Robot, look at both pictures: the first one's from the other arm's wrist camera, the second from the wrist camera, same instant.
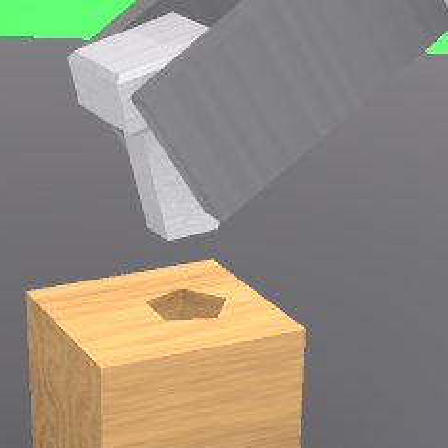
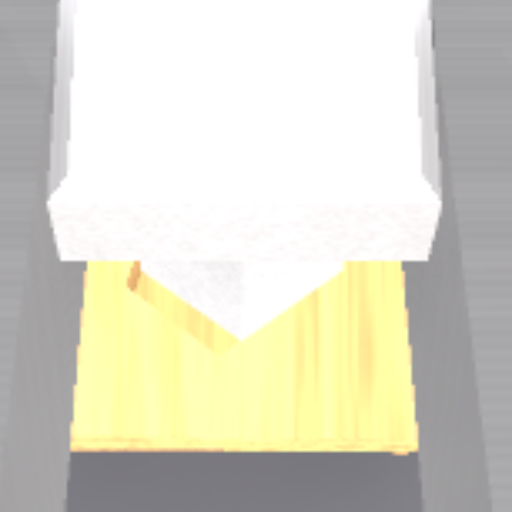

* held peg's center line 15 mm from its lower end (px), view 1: (167, 133)

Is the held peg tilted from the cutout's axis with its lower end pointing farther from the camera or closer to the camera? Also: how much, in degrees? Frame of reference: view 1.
5.7° farther

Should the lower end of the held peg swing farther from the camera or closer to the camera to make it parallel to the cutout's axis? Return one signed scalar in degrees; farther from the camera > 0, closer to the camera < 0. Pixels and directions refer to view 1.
-5.7
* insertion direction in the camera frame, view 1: [0.02, 0.88, 0.48]
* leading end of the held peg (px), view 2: (241, 239)
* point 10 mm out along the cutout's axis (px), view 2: (217, 236)
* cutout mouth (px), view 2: (219, 255)

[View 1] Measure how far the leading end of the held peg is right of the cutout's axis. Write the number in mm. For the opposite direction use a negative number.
0

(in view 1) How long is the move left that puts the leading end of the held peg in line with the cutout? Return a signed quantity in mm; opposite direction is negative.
0
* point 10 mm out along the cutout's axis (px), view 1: (187, 246)
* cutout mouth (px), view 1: (187, 305)
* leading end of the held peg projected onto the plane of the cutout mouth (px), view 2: (242, 266)
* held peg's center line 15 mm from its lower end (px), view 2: (243, 142)

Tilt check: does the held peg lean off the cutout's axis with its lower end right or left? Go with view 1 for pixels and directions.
right
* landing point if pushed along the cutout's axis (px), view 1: (186, 300)

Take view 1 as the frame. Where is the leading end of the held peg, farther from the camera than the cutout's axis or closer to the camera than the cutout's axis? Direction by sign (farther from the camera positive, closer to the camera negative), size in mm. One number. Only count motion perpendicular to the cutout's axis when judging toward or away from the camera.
2

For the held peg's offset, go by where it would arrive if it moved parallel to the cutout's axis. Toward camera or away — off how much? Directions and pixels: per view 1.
2 mm away from the camera.
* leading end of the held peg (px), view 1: (187, 220)

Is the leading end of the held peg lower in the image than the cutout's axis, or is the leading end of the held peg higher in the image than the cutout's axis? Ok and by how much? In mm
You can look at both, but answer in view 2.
1 mm lower

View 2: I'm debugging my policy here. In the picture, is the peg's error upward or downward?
Downward
